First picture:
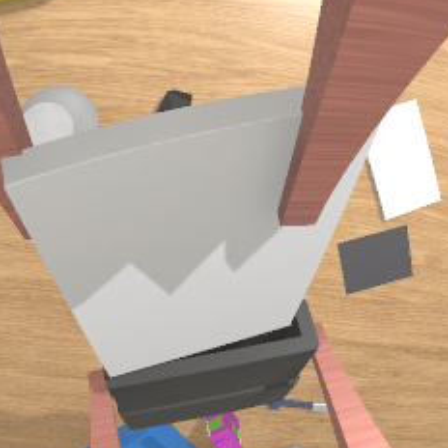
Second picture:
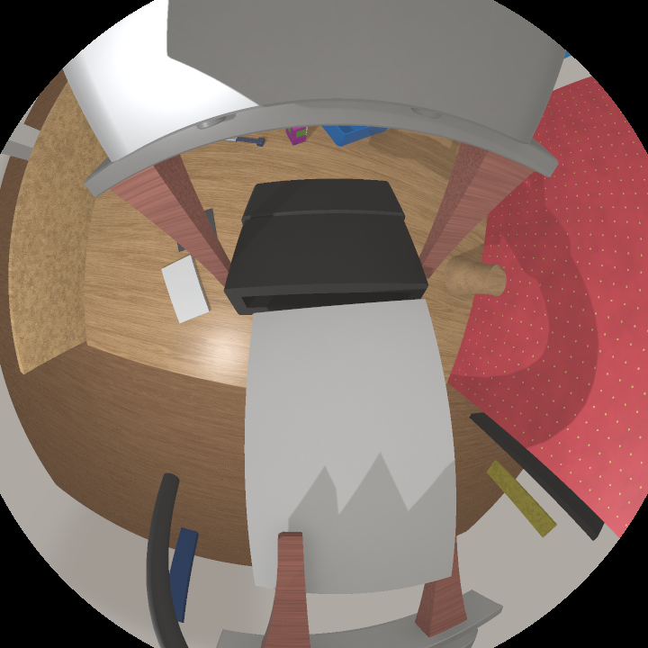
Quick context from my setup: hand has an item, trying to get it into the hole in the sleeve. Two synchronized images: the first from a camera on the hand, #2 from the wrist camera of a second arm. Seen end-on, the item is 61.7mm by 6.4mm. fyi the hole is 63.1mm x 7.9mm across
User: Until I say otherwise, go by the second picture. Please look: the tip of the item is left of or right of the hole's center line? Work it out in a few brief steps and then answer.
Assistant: Leading end at (339, 309), hole at (327, 299)
Gap along the axis ≈ 5.1 mm
Pushed straight in, it lands at (338, 297)
Its miss has a component of 11.7 px right
Scale that way ≈ 2.73 px/mm
Offset = 11.7 / 2.73 = 4.3 mm
Answer: Right
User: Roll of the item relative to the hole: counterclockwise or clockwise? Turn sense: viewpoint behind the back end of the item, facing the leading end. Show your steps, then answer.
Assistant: Across its leading end, its midline runs from (256, 316) to (422, 303)
Matched to the hole, that would run from (254, 312) to (420, 307)
So it's rolled about 6° counterclockwise
Answer: Counterclockwise
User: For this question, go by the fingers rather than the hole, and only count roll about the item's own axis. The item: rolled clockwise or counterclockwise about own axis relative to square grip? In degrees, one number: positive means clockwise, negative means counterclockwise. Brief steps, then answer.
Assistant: Across its leading end, its midline runs from (256, 316) to (422, 303)
Square in the fingers, that would run from (251, 306) to (415, 313)
So it's rolled about 14° counterclockwise
Answer: -14
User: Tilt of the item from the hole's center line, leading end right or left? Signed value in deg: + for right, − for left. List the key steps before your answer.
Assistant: Leading end at (339, 309)
50 mm back along its center line: (349, 460)
If it were straight, that would be at (348, 460)
The difference has a component of 1.4 px right
At about 3.47 px/mm, that's 1.4 / 3.47 = 0.4 mm
Its back end leans asin(0.4 / 50) = 0° that way
Answer: 0
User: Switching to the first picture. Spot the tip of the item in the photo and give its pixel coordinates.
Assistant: (199, 342)
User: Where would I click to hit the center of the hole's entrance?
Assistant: (210, 342)
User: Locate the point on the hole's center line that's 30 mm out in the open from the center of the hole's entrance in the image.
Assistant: (214, 306)
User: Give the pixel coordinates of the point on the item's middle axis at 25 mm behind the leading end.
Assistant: (200, 312)
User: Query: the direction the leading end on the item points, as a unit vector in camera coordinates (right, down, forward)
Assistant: [0.05, 0.36, 0.93]
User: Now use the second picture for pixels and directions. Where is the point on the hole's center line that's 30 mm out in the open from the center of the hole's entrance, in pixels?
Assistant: (330, 380)
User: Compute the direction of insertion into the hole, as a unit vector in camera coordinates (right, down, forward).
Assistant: [-0.03, -0.89, 0.46]
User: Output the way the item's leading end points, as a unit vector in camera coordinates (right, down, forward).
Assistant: [-0.04, -0.89, 0.46]
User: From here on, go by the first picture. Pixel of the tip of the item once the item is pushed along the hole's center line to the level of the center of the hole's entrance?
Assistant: (198, 347)
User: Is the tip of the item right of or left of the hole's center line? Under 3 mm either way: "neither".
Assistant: Left
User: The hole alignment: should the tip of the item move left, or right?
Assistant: Right
